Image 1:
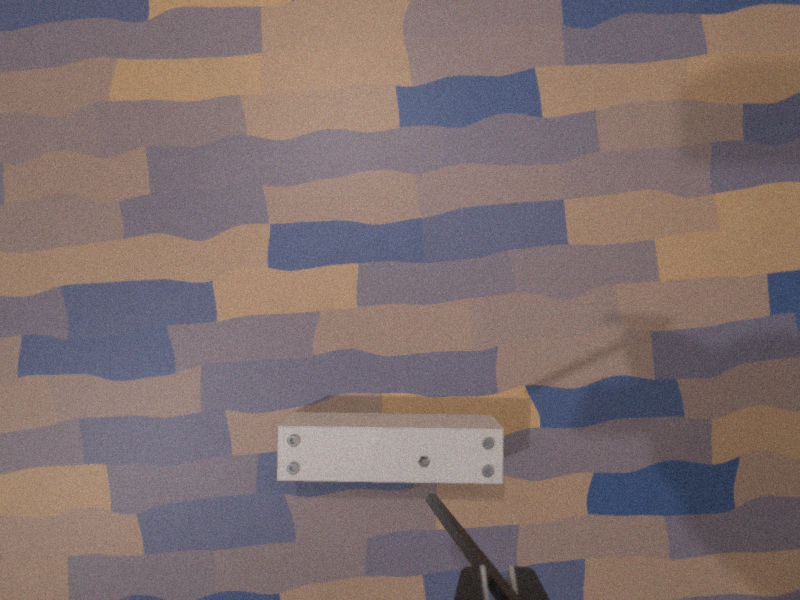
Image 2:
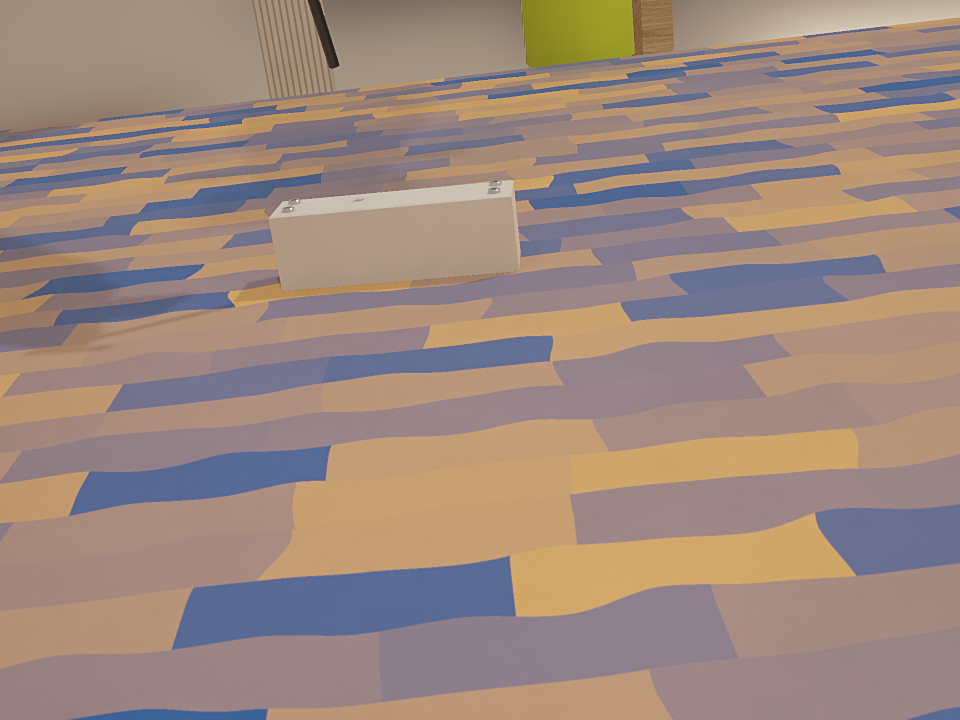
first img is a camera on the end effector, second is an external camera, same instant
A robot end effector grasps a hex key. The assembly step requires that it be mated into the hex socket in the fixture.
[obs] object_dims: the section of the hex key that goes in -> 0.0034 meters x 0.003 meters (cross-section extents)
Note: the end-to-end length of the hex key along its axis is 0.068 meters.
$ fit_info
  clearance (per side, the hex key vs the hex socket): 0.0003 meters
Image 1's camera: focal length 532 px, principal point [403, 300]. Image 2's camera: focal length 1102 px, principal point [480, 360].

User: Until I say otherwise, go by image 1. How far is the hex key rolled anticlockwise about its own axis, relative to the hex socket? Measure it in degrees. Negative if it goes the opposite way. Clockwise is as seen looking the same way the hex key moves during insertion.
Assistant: +0.8
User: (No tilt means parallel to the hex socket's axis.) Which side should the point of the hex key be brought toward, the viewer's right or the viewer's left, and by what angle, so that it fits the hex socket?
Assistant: The viewer's right, 8.5°
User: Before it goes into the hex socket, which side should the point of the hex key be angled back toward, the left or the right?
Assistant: It should be angled back toward the right.
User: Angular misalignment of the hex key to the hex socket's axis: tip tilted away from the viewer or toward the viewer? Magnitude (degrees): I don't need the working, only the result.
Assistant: 4.7° away
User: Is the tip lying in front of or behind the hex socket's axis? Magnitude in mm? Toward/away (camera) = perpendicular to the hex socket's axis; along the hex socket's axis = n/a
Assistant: 2.3 mm in front
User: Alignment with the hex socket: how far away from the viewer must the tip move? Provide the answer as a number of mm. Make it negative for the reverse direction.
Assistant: +2.3
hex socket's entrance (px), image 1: [424, 462]
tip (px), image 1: [431, 499]
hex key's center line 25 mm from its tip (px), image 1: [453, 528]
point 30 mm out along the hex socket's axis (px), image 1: [428, 492]
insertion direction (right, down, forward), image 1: [0.00, 0.02, 1.00]
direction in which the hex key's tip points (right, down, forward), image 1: [-0.14, 0.12, 0.98]
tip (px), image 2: [334, 67]
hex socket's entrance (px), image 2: [357, 199]
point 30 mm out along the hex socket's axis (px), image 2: [342, 105]
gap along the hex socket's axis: 42.2 mm
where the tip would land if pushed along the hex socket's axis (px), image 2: [355, 201]
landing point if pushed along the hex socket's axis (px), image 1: [425, 454]
